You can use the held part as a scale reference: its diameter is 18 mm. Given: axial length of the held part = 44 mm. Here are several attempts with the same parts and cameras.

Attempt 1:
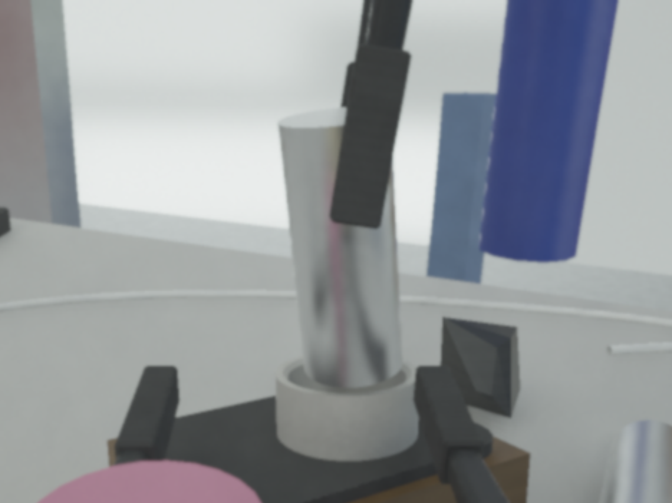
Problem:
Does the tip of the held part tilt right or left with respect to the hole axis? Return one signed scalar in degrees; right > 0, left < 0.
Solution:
4
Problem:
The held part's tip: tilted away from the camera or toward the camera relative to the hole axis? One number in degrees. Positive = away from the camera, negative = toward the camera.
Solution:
10
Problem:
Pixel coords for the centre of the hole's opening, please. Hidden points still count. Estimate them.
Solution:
(346, 371)
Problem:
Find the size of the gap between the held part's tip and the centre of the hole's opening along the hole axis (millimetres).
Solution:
3.5 mm

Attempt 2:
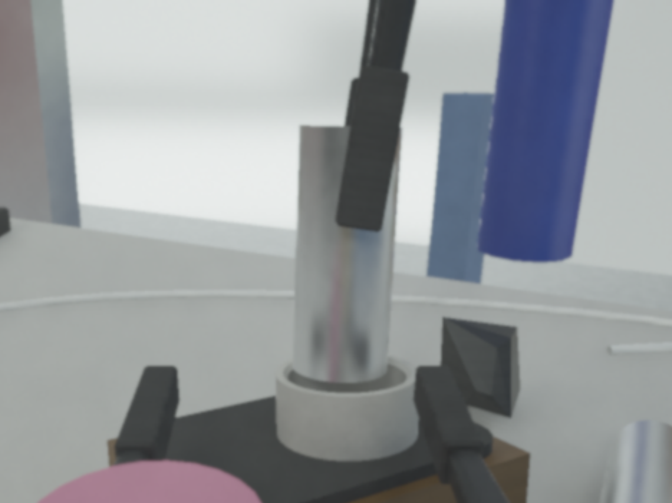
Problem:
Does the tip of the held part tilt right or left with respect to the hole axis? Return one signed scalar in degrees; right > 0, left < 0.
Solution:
-3
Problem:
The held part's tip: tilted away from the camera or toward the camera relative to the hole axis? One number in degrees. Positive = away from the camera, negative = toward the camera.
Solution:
0
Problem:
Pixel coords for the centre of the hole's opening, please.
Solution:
(346, 371)
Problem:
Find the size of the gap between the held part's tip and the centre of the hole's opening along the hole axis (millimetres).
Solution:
1.3 mm

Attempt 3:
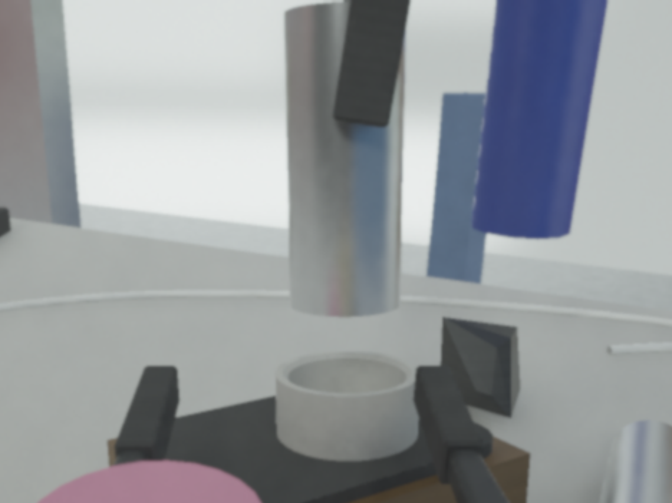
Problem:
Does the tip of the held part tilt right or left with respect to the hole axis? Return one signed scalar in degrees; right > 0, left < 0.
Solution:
0
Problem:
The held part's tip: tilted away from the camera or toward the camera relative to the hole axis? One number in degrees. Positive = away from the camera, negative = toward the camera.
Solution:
0
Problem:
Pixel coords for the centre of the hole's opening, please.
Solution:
(346, 371)
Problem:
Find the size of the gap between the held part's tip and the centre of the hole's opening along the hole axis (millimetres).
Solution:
17.3 mm

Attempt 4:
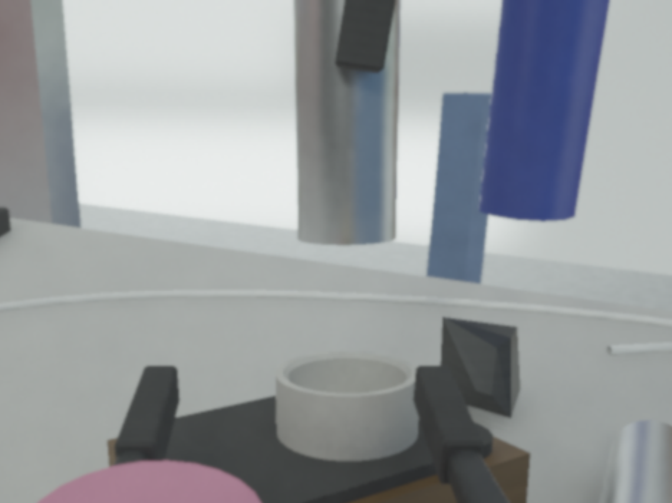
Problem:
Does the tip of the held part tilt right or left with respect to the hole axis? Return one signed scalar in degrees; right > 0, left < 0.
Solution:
0
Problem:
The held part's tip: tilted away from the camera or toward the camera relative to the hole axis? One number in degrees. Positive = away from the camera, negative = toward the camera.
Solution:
0
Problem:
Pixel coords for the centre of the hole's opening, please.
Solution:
(346, 371)
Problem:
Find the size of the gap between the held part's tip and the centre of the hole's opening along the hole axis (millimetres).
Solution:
25.7 mm

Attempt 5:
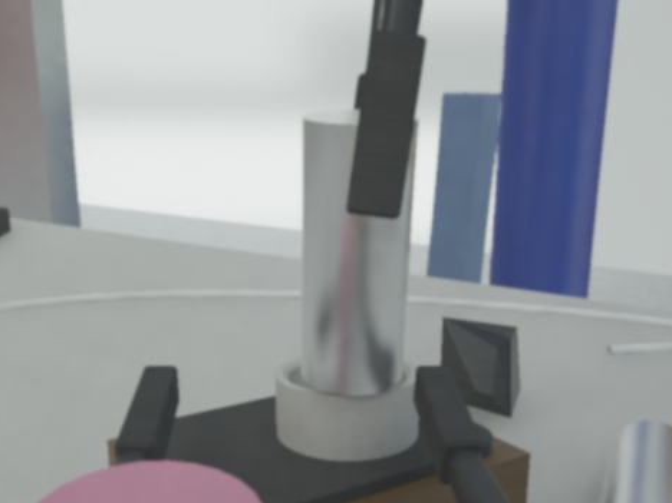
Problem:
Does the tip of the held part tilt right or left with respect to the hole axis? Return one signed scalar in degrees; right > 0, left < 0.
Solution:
-2
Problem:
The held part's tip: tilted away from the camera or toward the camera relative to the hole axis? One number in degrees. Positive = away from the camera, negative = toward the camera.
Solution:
8
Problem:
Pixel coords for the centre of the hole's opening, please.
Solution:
(346, 371)
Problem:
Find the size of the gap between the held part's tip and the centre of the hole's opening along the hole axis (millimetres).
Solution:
3.0 mm

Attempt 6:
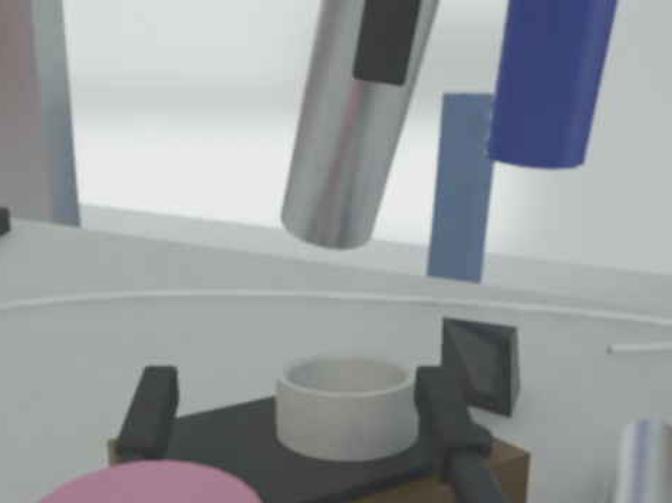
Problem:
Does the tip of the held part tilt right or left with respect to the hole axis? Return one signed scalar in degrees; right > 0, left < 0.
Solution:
-13
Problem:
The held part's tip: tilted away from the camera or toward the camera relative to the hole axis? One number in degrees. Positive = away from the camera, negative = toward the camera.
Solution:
22
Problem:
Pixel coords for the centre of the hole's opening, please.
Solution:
(346, 371)
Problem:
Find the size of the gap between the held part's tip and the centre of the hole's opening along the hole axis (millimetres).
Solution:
27.8 mm

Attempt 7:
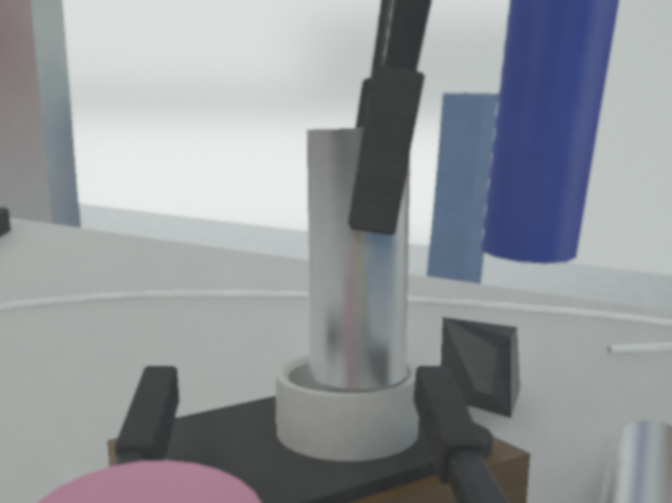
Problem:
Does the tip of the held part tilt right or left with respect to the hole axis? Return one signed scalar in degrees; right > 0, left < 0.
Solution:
0
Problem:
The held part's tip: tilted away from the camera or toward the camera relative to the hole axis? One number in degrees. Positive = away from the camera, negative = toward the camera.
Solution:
0
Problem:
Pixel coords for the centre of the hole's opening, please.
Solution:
(346, 371)
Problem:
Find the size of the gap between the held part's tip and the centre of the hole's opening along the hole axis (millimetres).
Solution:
1.0 mm

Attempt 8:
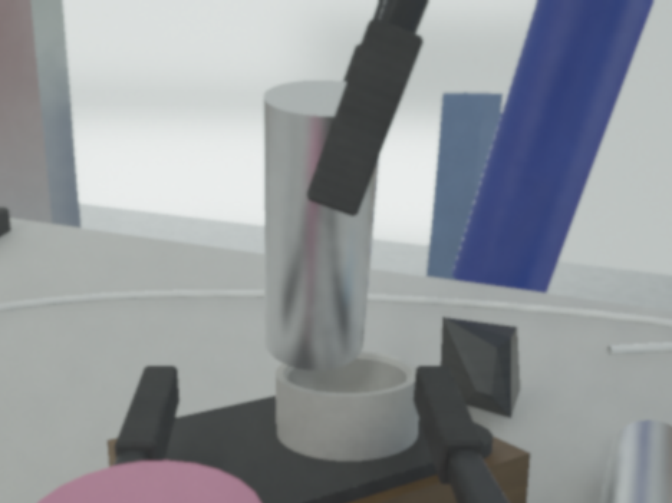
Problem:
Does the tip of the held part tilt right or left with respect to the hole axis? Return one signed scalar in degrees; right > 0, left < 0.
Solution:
-3
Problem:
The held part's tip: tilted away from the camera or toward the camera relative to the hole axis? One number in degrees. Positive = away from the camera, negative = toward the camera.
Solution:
19
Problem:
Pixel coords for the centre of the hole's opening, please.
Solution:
(346, 371)
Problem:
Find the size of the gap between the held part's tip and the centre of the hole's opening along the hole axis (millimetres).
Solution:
7.8 mm
